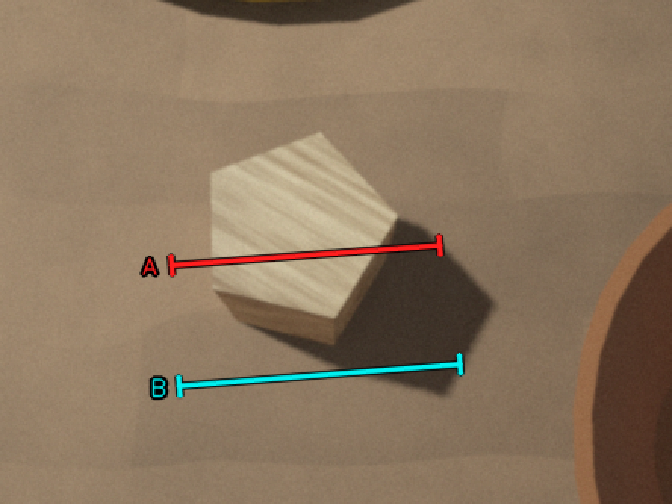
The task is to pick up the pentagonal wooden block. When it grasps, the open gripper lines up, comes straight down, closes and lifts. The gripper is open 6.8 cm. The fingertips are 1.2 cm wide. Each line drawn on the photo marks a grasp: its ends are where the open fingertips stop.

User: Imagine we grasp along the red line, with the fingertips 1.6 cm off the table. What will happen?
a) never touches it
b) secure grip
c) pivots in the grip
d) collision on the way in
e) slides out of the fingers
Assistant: b
